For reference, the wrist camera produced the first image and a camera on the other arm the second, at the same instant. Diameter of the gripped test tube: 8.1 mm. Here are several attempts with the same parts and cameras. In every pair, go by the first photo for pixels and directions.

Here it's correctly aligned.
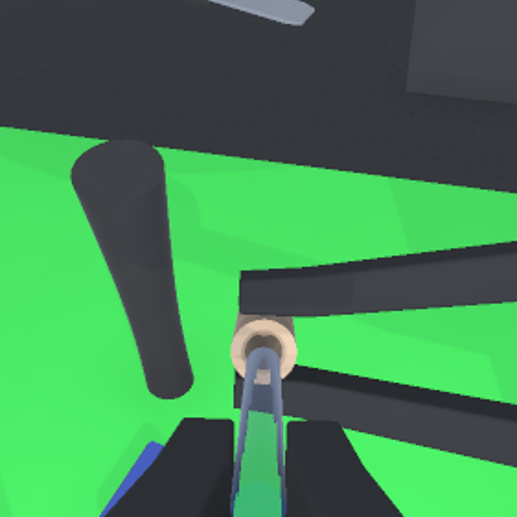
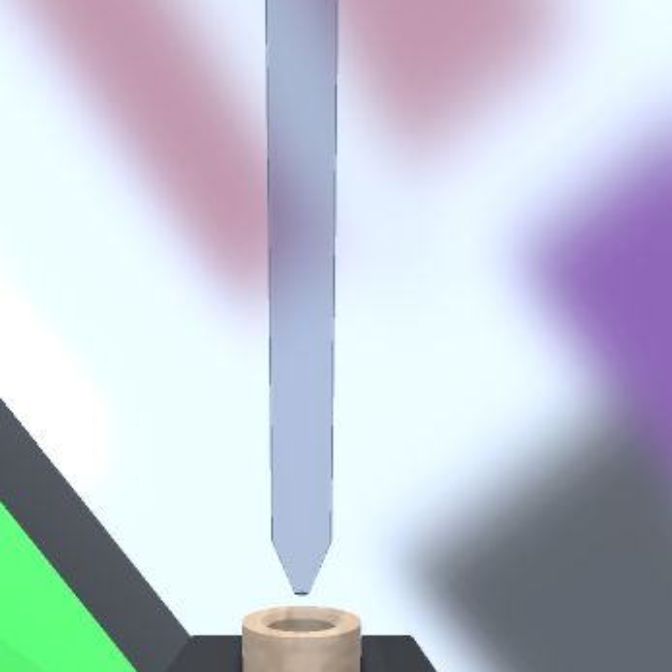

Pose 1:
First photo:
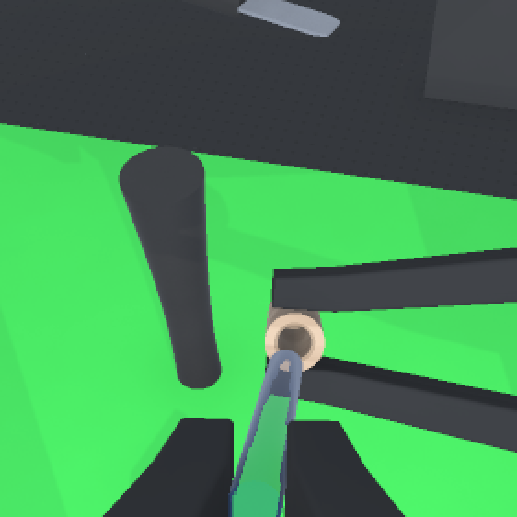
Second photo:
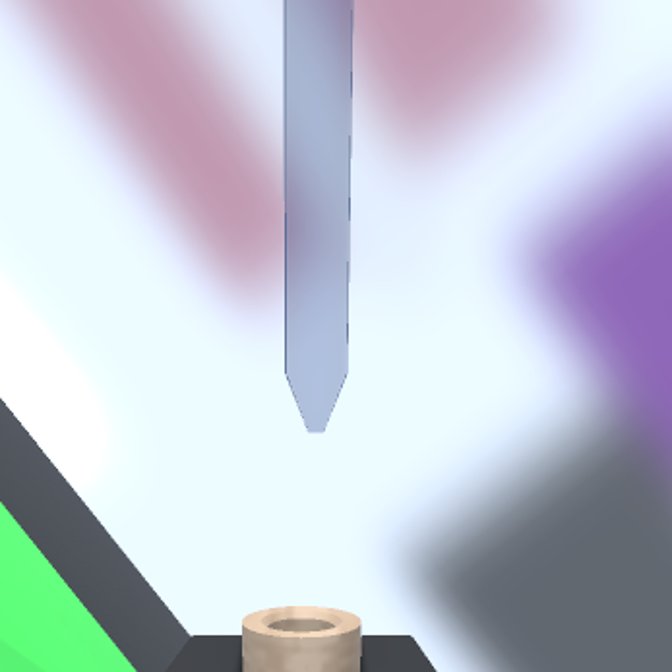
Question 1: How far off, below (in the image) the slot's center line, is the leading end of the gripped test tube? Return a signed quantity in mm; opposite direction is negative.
-2.0
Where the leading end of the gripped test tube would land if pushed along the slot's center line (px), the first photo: (287, 335)
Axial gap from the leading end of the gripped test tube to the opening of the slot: 25.0 mm
